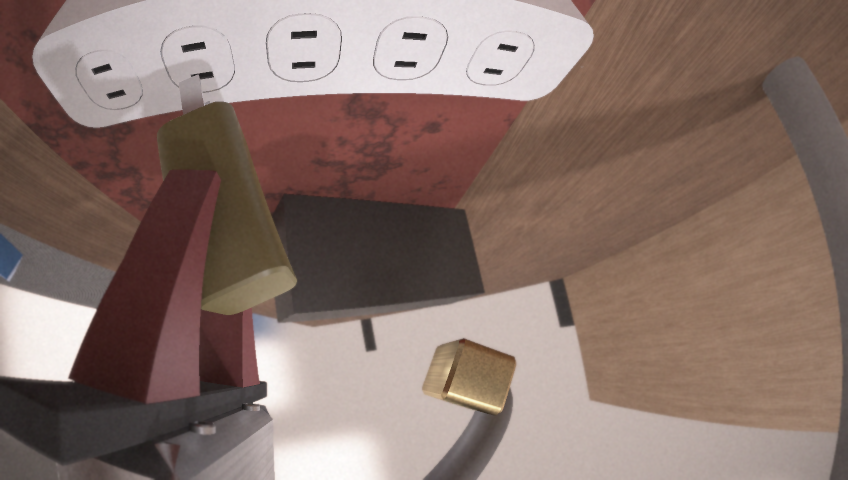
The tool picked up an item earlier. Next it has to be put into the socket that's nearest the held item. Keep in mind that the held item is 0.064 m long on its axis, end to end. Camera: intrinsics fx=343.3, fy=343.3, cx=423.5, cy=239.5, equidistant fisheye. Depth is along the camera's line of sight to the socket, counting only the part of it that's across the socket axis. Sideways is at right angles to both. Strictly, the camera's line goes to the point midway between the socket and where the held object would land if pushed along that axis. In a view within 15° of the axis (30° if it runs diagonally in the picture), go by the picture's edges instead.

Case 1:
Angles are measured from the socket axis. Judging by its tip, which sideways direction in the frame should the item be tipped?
Right
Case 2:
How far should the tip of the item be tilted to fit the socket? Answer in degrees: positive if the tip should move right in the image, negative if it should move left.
+16°
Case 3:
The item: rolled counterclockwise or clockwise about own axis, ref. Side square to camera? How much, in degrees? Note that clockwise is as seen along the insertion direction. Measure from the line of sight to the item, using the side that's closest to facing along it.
Counterclockwise, 10°
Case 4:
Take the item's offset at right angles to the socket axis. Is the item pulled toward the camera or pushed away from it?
pushed
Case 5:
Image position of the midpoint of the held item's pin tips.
(195, 92)
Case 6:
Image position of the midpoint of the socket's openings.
(197, 62)
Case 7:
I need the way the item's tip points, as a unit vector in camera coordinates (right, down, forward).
[-0.45, -0.88, 0.14]
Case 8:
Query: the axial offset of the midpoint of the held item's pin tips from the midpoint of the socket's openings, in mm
10 mm
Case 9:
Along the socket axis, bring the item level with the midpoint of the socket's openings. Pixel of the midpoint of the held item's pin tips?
(200, 70)
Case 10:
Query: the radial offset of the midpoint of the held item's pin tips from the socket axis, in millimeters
4 mm
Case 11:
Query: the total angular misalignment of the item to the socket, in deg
17°
